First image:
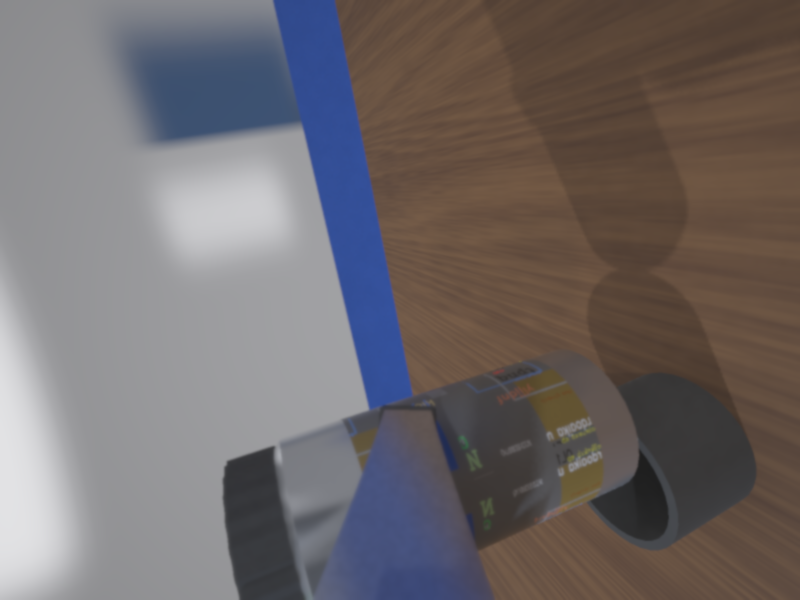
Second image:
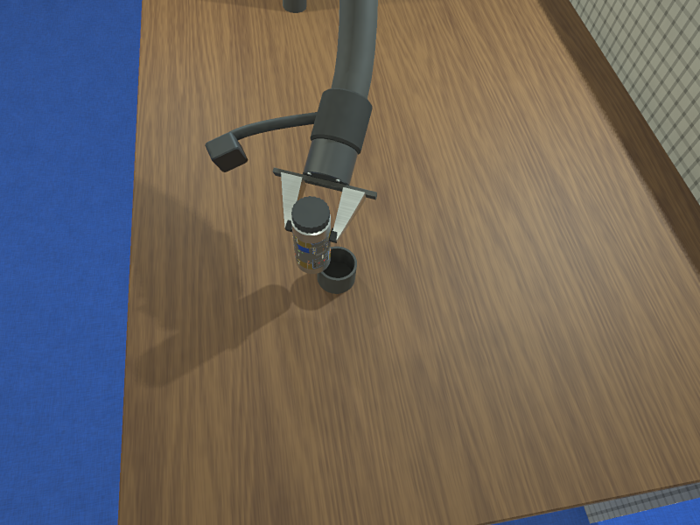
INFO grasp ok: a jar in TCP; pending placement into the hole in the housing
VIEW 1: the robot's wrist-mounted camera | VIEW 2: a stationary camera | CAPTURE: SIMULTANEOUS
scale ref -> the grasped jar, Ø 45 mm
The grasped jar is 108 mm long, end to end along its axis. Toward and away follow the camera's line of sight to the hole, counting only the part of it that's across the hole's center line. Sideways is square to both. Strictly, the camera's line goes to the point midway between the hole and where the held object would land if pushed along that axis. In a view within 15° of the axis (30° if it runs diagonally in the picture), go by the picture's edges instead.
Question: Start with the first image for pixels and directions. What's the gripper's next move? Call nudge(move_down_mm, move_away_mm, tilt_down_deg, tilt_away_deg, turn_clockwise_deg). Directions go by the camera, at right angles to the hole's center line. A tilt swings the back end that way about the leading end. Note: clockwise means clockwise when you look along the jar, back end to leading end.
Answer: nudge(20.0, 25.0, 3, 0, 0)
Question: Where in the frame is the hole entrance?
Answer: (609, 474)
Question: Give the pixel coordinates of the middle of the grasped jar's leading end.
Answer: (585, 414)
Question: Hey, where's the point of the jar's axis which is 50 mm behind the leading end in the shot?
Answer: (448, 466)
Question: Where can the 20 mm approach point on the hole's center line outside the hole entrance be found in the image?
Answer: (566, 497)
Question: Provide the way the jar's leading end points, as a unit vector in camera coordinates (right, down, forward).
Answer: [0.93, -0.24, 0.28]
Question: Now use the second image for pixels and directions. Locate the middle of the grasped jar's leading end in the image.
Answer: (312, 259)
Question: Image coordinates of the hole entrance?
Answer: (337, 262)
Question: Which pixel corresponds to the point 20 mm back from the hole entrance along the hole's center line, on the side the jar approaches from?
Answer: (337, 254)
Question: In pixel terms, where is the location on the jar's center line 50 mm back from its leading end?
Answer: (311, 238)
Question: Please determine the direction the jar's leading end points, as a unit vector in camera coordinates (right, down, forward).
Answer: [-0.05, 0.49, 0.87]
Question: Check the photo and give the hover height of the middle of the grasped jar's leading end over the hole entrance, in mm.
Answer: 12 mm
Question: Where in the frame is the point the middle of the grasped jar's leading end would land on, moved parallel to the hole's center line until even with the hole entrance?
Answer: (312, 264)
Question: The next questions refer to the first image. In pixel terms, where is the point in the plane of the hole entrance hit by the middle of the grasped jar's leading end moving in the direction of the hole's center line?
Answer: (612, 401)
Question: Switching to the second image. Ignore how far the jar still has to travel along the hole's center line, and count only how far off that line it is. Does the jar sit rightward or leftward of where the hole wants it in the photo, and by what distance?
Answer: Leftward, 32 mm
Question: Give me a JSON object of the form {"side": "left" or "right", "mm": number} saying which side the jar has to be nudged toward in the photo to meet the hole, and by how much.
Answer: {"side": "right", "mm": 32}
